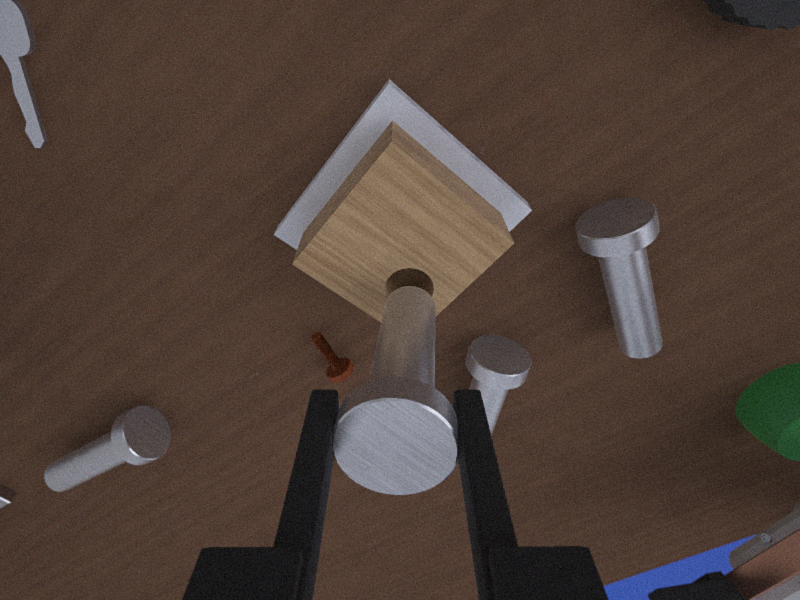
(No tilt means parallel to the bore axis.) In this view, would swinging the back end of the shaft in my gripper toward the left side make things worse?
Yes

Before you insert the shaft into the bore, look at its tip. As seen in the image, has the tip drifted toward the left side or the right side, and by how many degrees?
The right side, 4.0 degrees

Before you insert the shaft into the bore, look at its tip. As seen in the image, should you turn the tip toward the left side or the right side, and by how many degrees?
The left side, 4.0 degrees

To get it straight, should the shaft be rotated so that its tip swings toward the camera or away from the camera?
Toward the camera

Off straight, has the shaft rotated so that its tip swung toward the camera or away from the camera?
Away from the camera

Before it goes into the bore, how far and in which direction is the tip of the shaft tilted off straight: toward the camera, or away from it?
6.9° away from the camera
